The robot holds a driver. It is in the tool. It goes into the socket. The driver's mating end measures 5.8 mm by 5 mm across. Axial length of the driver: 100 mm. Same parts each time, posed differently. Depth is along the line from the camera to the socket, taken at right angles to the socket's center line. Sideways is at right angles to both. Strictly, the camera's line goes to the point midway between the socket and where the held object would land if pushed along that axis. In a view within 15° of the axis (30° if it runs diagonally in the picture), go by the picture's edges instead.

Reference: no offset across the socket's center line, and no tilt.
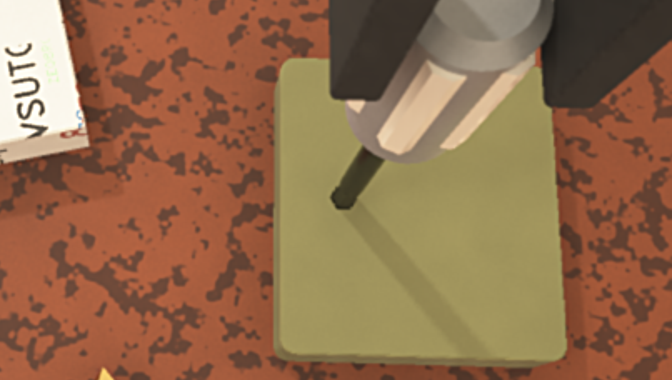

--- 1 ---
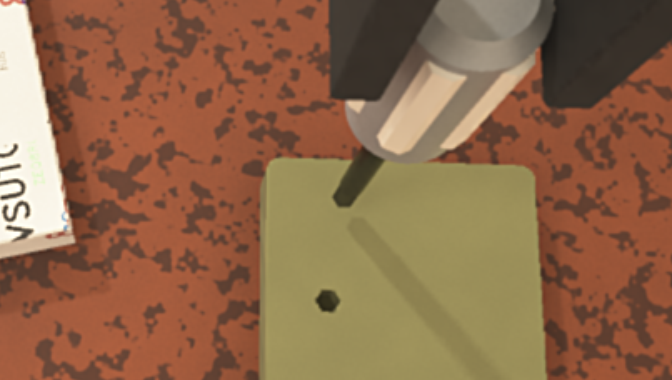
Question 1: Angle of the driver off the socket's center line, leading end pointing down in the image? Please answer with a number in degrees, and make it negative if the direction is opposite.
0
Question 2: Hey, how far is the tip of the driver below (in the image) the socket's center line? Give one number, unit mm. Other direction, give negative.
-24.0
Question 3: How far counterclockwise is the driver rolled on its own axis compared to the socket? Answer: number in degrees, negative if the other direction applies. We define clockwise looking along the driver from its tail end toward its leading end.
0
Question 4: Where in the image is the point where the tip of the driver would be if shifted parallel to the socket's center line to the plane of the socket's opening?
x=338, y=205
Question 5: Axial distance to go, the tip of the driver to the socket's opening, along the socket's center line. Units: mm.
Hard to tell from nearly end-on: roughly 2 to 26 mm. A side view would help.

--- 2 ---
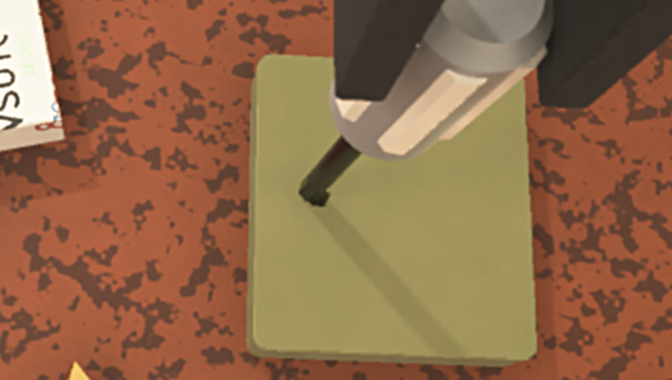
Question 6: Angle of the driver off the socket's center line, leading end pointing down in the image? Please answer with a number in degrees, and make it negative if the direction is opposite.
-1
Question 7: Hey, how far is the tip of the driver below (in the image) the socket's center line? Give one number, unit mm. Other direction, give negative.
-0.6
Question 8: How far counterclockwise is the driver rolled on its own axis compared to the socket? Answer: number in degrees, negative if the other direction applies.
15
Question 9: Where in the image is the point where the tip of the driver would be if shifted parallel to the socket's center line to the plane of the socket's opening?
x=308, y=192
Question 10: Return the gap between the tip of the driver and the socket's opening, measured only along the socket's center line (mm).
0.8 mm

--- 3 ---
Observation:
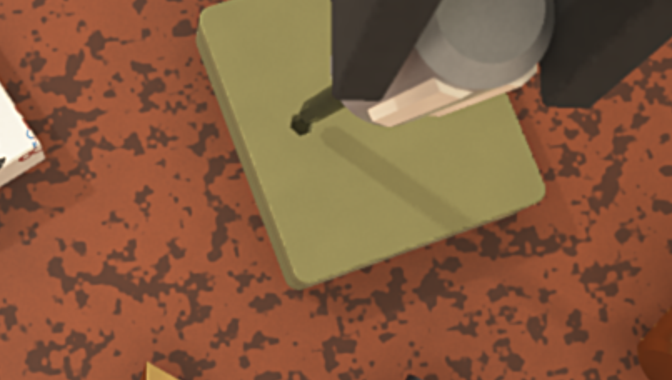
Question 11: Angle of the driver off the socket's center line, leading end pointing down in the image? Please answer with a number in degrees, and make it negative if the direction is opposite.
-9
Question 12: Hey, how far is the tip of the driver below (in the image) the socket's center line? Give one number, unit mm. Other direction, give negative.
-1.0
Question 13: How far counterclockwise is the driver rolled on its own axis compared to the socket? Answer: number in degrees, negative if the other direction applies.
-14
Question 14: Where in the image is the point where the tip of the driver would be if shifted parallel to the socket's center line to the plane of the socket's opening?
x=305, y=119
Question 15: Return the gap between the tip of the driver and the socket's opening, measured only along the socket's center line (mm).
6.0 mm

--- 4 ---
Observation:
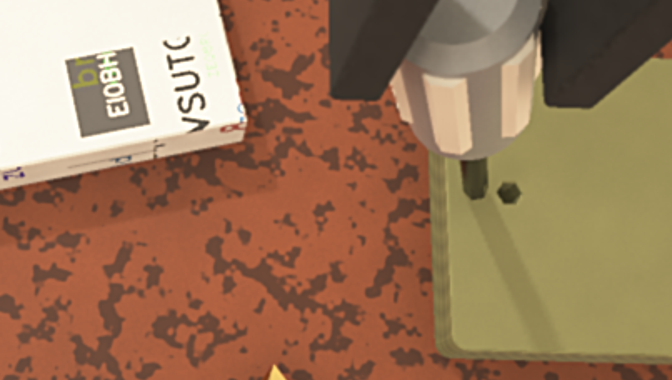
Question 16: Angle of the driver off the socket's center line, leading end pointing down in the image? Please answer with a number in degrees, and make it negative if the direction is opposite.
-1
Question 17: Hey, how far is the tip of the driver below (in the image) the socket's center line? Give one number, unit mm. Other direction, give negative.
-0.4
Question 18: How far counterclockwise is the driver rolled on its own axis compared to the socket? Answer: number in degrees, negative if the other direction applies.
8
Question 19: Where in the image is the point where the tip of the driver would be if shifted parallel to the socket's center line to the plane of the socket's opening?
x=474, y=190
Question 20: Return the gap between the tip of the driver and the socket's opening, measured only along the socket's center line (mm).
1.0 mm

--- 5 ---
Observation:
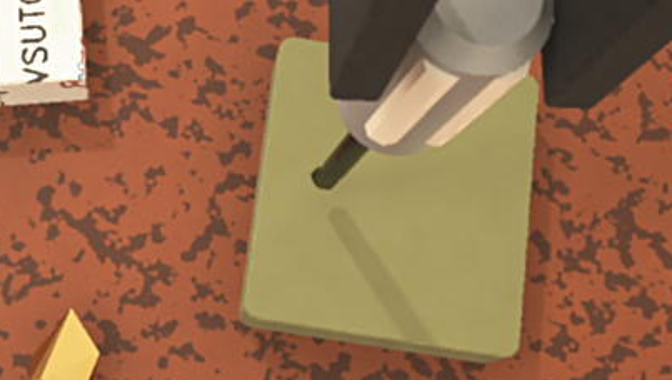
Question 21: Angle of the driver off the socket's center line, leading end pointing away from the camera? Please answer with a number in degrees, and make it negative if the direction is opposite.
1
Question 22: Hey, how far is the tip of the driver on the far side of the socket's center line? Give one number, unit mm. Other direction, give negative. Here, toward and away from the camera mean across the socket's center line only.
-3.0
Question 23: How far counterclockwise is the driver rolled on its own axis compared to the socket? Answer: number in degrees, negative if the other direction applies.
2
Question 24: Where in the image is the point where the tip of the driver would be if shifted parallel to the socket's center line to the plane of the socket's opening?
x=319, y=188
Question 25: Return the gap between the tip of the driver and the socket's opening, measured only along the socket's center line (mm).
7.0 mm

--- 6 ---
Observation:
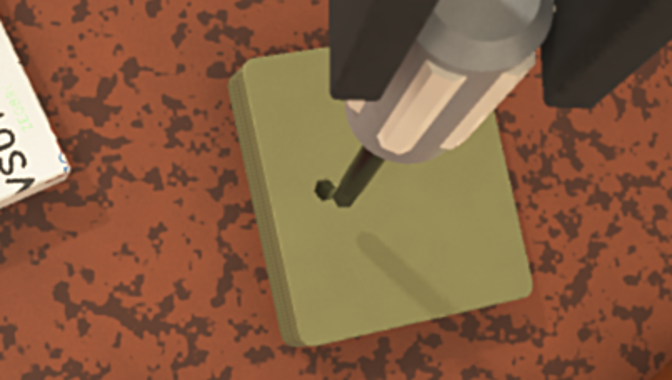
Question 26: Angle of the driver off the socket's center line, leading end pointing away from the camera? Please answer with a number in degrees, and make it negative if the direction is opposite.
8
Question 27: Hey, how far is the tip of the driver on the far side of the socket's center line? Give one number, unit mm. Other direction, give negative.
-2.1
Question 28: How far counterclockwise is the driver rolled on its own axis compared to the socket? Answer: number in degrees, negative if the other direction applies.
-15
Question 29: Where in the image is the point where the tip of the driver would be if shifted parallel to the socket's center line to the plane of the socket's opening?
x=324, y=205
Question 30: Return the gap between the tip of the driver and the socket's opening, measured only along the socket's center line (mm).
12.4 mm

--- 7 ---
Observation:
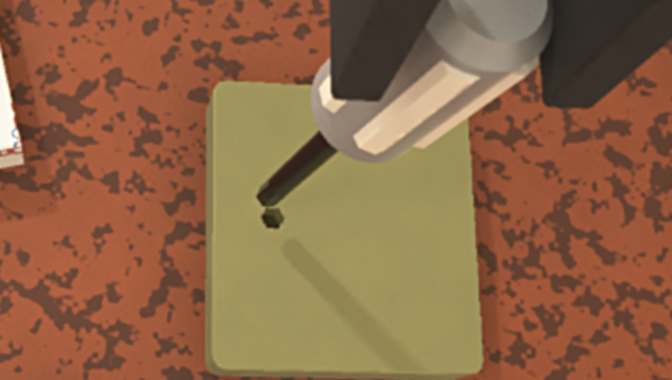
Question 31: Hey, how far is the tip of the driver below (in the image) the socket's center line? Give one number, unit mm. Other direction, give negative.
-2.1
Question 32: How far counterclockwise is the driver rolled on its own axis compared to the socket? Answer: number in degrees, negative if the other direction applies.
5
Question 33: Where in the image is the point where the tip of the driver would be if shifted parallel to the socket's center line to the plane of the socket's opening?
x=258, y=209
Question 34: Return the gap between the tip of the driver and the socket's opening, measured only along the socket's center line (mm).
10.6 mm
